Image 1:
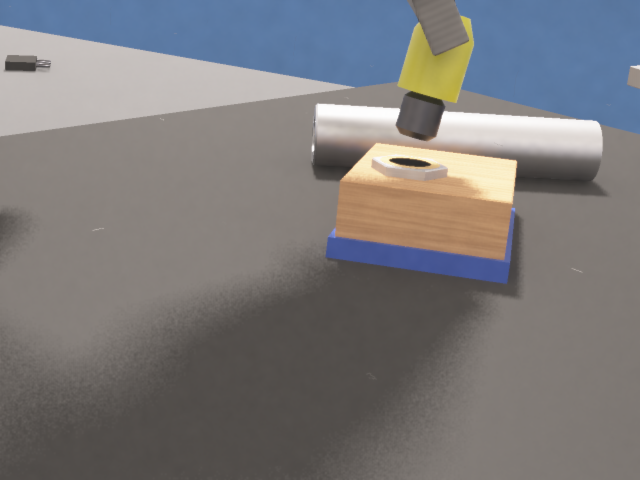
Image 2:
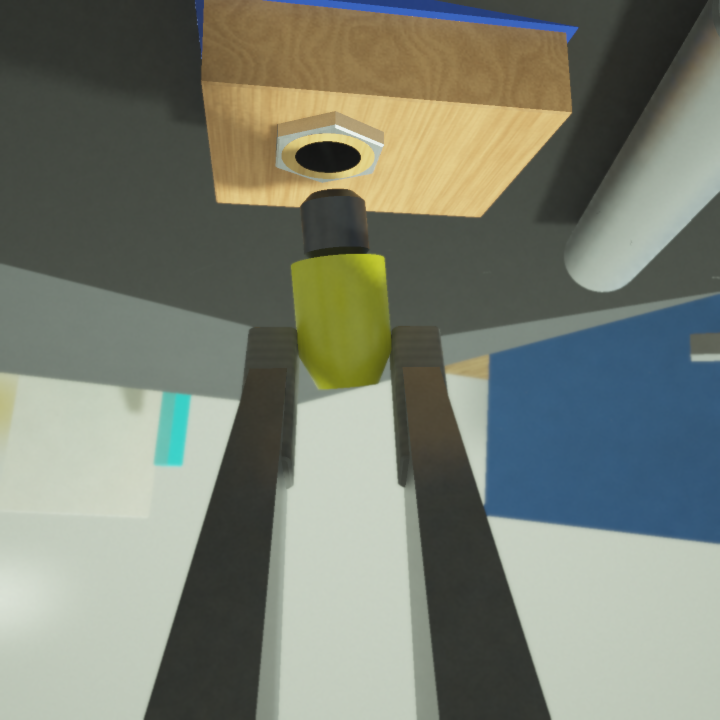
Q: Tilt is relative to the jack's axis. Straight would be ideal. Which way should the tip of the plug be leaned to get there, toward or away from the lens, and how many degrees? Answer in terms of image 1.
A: Away from the lens, 5°
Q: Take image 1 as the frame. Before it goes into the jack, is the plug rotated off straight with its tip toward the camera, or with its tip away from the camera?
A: It's rotated with its tip toward the camera.
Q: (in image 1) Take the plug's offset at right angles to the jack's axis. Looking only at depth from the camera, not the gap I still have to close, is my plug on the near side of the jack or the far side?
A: It's on the far side.
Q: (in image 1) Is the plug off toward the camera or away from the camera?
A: away from the camera
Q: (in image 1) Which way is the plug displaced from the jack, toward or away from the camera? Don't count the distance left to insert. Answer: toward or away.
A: away
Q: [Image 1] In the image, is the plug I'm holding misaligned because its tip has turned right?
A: No
